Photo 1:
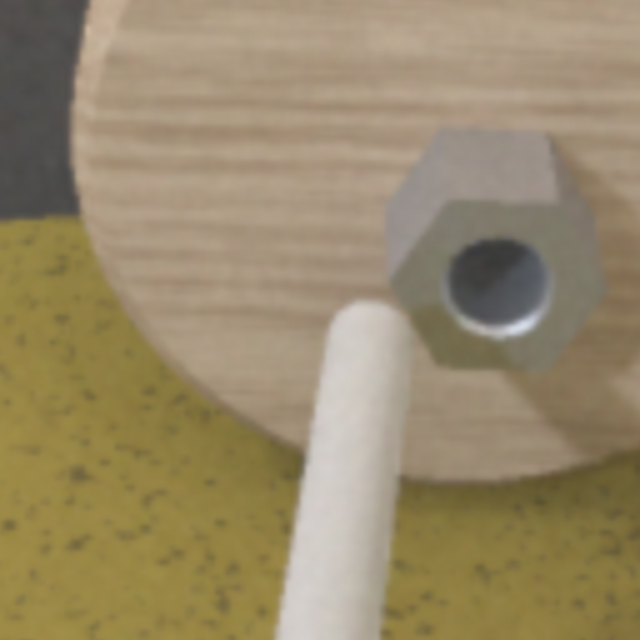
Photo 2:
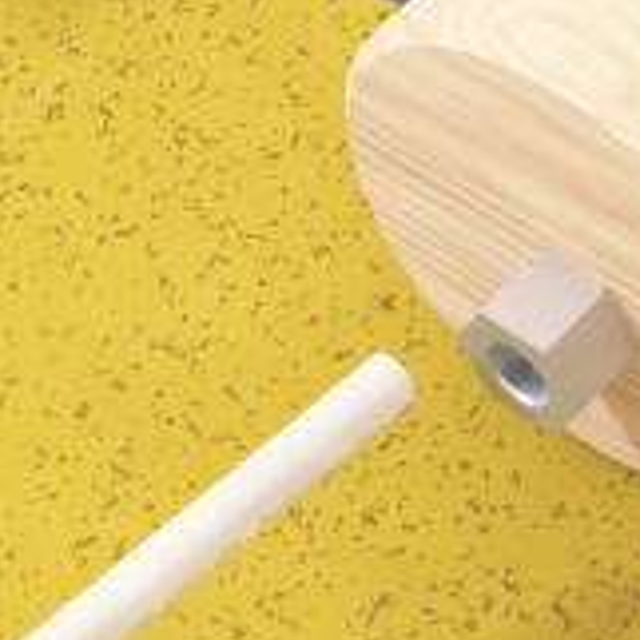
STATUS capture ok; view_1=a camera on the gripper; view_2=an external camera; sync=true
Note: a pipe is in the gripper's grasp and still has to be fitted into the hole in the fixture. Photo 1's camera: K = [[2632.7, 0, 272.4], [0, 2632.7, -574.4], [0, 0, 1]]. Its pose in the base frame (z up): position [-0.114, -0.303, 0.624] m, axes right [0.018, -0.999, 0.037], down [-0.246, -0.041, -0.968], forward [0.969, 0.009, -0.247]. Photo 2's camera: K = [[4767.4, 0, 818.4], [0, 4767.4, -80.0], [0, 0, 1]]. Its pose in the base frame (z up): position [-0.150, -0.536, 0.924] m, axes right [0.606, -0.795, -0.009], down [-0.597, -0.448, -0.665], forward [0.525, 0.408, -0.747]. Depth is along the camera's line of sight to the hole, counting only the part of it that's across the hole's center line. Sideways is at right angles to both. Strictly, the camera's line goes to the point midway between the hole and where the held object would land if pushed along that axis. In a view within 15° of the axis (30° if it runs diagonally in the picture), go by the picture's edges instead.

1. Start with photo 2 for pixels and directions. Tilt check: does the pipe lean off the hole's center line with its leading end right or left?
right
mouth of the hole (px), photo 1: (497, 286)
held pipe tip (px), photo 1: (370, 340)
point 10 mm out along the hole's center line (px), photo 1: (506, 361)
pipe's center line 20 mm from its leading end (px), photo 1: (347, 507)
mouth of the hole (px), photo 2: (516, 375)
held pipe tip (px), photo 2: (395, 377)
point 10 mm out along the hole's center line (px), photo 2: (457, 435)
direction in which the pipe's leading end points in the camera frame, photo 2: [0.68, -0.55, 0.48]
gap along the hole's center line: 8.2 mm
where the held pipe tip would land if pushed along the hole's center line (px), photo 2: (444, 328)
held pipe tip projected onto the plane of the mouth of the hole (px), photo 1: (369, 279)
